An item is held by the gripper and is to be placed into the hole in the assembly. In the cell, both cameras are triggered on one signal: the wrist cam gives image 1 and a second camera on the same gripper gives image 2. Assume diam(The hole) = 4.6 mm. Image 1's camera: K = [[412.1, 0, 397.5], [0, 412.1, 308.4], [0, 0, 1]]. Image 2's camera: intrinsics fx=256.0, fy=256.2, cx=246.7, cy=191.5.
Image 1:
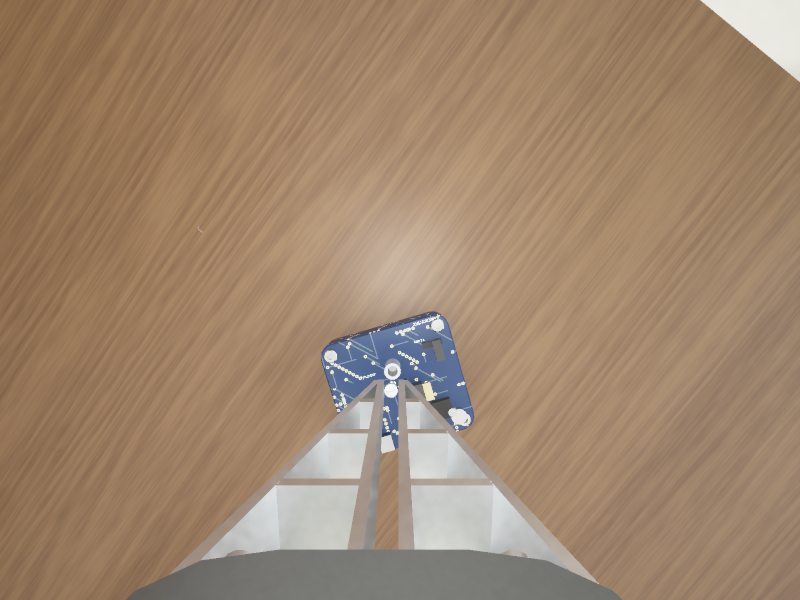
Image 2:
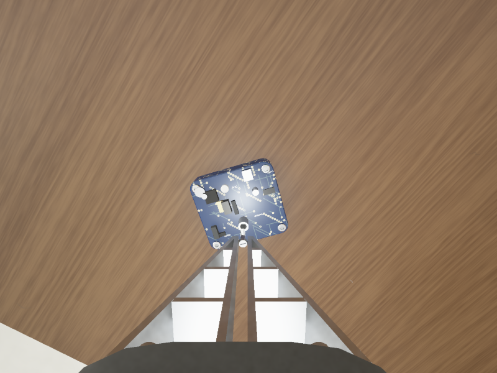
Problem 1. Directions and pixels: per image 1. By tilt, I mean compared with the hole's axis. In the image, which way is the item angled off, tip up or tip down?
Tip down

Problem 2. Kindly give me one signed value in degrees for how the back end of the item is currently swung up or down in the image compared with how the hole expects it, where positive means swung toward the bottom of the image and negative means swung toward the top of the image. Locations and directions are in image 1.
-7°

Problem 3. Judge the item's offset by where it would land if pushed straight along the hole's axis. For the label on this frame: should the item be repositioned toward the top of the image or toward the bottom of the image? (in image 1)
Top

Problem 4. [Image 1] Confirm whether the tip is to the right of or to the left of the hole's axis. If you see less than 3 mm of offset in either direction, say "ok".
ok
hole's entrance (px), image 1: (392, 371)
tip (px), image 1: (392, 384)
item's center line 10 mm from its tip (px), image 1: (391, 388)
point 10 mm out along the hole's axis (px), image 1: (392, 377)
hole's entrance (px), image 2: (243, 226)
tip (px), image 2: (242, 230)
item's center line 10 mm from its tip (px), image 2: (242, 238)
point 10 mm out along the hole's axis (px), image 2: (243, 232)
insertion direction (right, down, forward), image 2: [0.00, -0.29, 0.96]
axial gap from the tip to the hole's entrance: 11.7 mm
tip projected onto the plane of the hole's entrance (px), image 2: (242, 223)
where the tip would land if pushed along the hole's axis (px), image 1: (393, 377)
